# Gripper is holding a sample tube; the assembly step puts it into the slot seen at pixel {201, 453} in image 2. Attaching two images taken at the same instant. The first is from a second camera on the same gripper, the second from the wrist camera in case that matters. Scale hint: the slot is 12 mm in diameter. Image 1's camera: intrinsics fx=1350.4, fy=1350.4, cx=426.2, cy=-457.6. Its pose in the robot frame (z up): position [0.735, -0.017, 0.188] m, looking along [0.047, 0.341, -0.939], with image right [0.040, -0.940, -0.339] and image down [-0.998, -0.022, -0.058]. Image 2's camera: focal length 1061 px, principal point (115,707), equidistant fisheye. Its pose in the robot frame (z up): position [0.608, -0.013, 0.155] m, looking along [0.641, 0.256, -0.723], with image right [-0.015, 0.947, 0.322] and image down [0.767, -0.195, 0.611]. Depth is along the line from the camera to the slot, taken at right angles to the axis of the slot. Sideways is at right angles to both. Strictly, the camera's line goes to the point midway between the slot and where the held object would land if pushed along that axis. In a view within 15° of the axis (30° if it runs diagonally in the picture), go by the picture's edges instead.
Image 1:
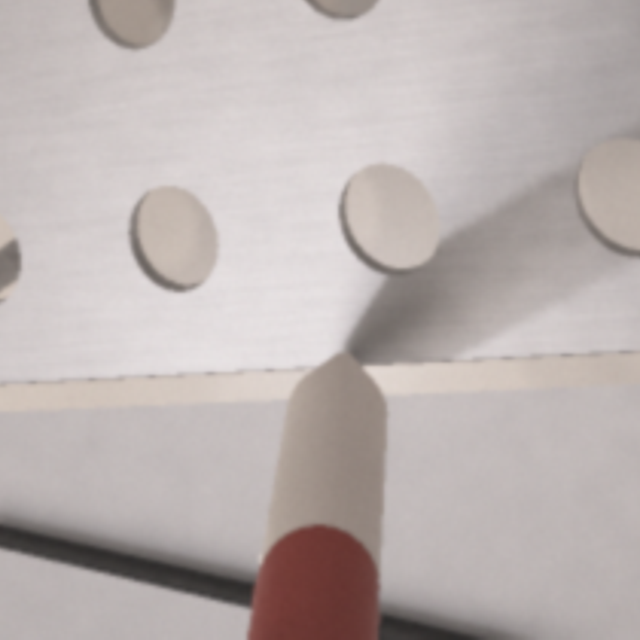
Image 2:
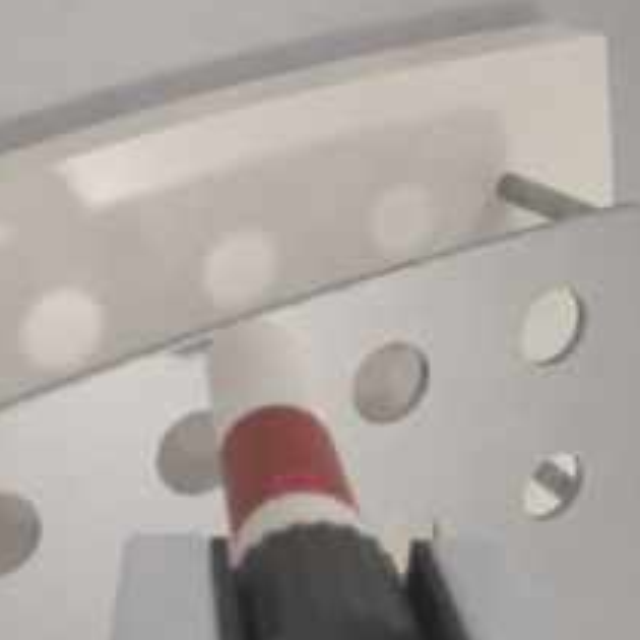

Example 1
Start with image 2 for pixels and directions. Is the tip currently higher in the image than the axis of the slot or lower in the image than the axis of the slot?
Higher
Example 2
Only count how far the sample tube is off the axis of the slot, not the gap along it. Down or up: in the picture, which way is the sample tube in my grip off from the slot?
up
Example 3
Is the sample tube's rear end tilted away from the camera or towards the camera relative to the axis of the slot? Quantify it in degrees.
Towards, 15°
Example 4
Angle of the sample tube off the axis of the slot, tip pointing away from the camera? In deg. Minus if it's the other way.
15
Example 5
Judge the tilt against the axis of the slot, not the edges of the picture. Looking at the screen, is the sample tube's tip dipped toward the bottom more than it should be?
No
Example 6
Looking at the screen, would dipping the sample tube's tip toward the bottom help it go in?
Yes
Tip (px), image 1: (342,363)
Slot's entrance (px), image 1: (388,219)
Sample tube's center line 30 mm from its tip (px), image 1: (321,557)
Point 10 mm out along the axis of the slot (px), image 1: (353,259)
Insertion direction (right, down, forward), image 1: [0.34, 0.06, 0.94]
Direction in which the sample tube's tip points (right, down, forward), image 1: [0.00, 0.04, 1.00]
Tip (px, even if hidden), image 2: (245,334)
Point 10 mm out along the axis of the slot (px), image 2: (233,489)
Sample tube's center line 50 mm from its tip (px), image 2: (300,549)
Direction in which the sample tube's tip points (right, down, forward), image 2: [0.02, -0.63, 0.77]
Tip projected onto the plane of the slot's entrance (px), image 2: (241,331)
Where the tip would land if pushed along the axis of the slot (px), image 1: (346,358)
